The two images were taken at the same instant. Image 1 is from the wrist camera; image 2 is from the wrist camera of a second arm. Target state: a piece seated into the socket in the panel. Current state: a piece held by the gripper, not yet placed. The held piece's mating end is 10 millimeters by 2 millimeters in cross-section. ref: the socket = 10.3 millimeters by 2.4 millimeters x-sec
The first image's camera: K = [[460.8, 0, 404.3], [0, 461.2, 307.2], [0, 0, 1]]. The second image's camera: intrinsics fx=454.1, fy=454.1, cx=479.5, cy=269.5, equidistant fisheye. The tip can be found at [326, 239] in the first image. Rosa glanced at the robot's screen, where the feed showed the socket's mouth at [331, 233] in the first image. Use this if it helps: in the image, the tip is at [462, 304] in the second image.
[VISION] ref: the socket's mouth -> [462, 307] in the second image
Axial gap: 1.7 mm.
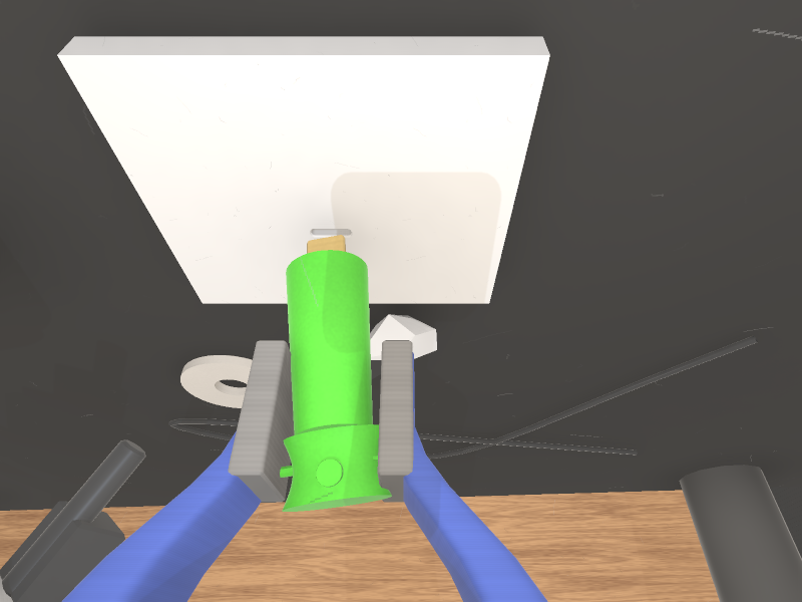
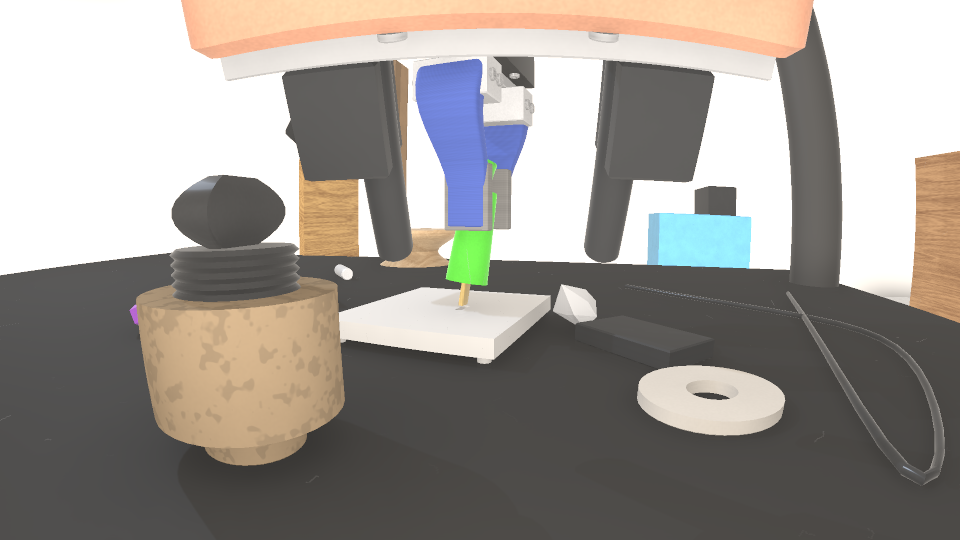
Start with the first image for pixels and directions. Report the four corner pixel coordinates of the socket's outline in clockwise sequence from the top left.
[310, 229], [350, 229], [351, 236], [312, 236]
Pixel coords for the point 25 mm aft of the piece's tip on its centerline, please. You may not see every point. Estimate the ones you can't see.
[329, 325]
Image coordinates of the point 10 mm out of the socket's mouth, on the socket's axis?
[327, 261]
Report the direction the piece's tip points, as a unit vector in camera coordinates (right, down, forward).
[-0.12, -0.86, 0.49]
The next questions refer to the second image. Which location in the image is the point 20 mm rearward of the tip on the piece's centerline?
[469, 260]
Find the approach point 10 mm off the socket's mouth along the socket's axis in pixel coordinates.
[462, 285]
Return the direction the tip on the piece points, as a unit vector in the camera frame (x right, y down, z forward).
[-0.16, 0.99, 0.05]
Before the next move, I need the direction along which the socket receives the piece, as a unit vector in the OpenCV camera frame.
[0.00, 0.99, 0.12]
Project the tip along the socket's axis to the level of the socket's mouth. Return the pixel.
[462, 308]
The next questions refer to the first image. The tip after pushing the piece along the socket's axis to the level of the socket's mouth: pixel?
[326, 235]
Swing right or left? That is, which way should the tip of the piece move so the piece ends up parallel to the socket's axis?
right
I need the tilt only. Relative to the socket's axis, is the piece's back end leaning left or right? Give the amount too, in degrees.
8 deg right
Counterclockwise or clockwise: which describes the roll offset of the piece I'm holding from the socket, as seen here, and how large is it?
Counterclockwise, 8°.
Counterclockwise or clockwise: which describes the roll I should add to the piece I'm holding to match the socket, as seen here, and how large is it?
Clockwise, 8°.
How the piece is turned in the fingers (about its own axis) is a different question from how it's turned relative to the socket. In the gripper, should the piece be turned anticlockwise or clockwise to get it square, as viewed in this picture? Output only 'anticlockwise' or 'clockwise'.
clockwise
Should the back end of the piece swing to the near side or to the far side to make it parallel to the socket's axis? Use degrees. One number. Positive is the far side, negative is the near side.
-5
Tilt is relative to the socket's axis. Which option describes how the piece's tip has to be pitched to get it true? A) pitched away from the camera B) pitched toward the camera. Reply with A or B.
A
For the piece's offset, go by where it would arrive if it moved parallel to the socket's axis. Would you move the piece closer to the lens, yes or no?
Yes
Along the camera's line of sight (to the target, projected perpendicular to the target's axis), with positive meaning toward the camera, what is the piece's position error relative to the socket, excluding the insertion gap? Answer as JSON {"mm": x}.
{"mm": -1.0}
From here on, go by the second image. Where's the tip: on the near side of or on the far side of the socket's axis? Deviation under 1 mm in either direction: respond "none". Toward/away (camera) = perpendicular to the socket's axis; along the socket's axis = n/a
near side
